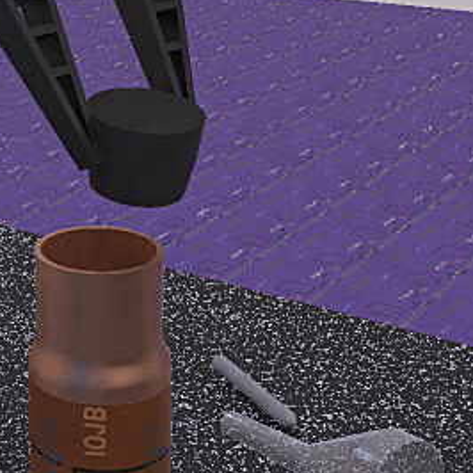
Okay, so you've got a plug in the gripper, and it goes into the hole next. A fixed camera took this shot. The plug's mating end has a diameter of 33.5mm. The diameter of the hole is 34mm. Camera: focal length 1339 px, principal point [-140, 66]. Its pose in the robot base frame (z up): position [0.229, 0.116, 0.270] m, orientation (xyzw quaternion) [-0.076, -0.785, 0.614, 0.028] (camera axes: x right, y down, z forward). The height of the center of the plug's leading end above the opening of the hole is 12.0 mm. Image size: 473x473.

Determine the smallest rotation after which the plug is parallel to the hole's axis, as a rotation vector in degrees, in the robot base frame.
[8, 4, 0]
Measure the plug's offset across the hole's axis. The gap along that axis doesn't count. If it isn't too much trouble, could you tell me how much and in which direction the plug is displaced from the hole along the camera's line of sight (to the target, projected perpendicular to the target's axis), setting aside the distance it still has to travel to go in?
22.2 mm away from the camera
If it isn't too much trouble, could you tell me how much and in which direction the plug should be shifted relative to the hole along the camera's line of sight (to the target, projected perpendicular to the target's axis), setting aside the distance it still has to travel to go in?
22.2 mm toward the camera
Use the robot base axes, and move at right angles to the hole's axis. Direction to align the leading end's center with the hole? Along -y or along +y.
+y
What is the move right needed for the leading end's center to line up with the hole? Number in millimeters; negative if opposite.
-11.5
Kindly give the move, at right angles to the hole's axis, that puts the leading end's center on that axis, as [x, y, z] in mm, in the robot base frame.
[18.1, 17.1, 0.0]
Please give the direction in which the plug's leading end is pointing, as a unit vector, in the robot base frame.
[0.07, -0.14, -0.99]
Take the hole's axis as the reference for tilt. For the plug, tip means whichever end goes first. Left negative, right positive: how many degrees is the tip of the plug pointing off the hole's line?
-6°
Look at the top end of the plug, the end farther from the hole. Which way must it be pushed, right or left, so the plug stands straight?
Left
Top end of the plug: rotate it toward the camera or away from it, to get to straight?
Away
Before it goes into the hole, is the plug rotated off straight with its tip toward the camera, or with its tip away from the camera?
It's rotated with its tip away from the camera.
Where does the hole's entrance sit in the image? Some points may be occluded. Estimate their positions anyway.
[98, 248]
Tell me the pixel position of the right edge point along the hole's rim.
[156, 250]
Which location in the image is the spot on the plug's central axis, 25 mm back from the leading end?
[145, 111]
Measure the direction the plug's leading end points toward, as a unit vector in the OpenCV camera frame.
[-0.03, 0.93, 0.36]
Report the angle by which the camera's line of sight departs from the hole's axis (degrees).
68 deg
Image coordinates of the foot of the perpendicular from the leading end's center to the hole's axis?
[97, 210]
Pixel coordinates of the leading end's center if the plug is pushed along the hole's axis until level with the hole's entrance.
[136, 222]
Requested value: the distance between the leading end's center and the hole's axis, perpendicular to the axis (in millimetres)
25.0 mm
